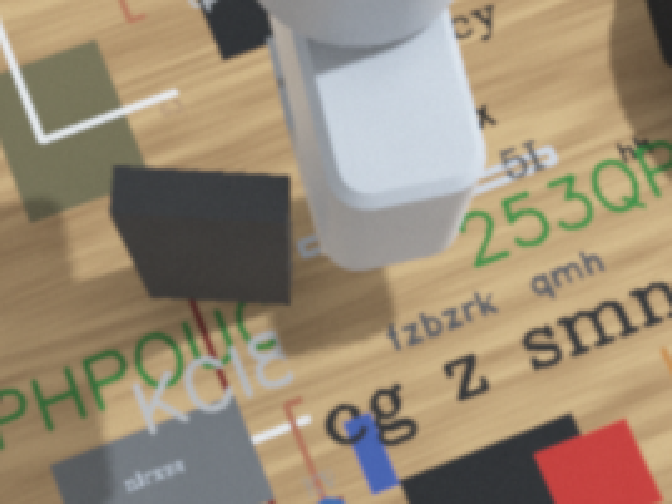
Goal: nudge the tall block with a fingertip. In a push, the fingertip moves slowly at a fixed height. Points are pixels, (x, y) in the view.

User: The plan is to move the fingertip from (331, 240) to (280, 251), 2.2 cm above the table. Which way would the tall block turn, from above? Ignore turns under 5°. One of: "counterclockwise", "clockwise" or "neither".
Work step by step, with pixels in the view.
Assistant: In the view, it goes mostly left.
The center of mass is at (212, 243). Projected to the push's height, it's at (217, 264).
The push's line passes through the center of mass.
Pushing left, through the center of mass, slides it with almost no turn.
Answer: neither
